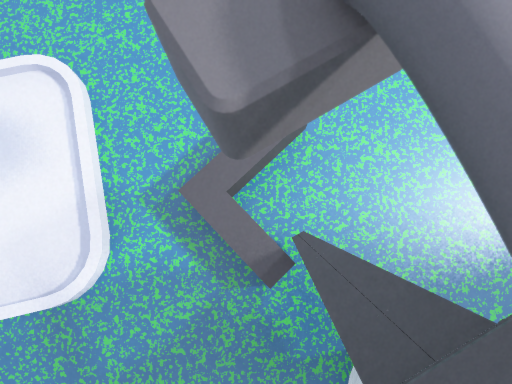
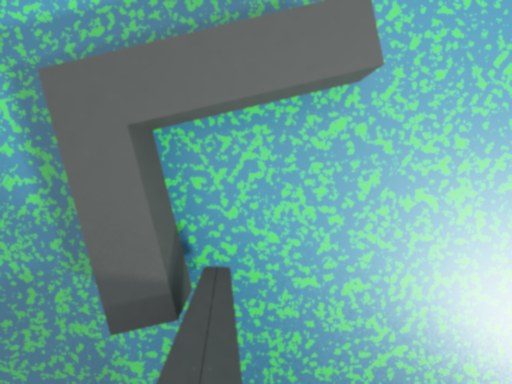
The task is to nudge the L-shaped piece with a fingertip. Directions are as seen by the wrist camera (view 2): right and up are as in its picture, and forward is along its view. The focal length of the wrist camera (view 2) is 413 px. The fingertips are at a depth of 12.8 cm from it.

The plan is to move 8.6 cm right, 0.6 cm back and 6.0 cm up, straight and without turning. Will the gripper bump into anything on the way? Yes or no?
No

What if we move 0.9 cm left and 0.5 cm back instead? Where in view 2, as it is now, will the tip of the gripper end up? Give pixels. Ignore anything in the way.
(184, 278)
